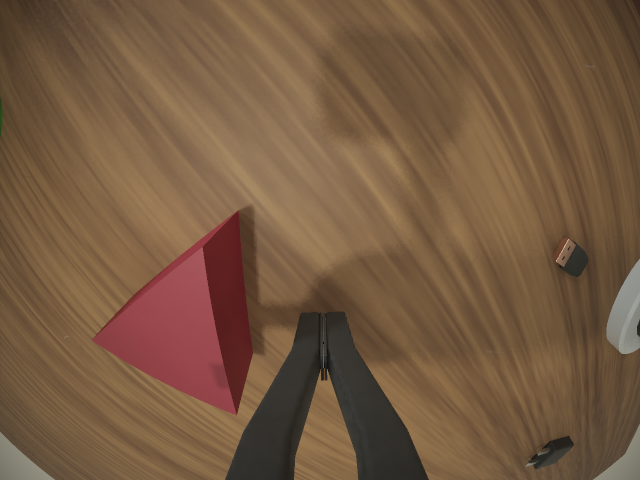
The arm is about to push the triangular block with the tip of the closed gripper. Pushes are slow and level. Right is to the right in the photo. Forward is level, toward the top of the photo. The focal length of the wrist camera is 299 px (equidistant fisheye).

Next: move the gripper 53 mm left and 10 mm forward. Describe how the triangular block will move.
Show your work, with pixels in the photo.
The push goes from (323, 324) to (205, 303).
In the photo, it goes mostly left.
The center of mass is at (188, 316). Projected to the push's height, it's at (198, 300).
The push's line passes through the center of mass.
Pushing left, through the center of mass, slides it with almost no turn.
Answer: It slides along with almost no turn.

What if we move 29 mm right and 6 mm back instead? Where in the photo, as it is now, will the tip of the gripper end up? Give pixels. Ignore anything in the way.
(384, 333)

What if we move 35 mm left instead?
(245, 322)
